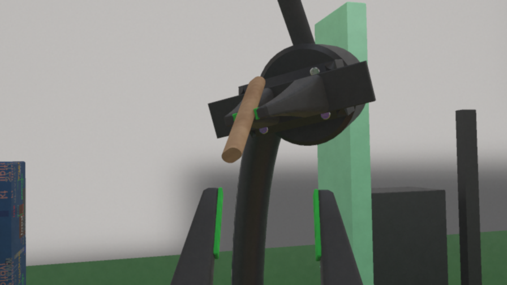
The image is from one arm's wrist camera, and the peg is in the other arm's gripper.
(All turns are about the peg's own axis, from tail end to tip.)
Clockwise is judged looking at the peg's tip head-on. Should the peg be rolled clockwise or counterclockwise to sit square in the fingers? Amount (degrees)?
Clockwise, 22.8°
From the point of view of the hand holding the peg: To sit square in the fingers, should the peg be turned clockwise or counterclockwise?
Counterclockwise
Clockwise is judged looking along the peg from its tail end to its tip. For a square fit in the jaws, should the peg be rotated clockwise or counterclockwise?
Counterclockwise
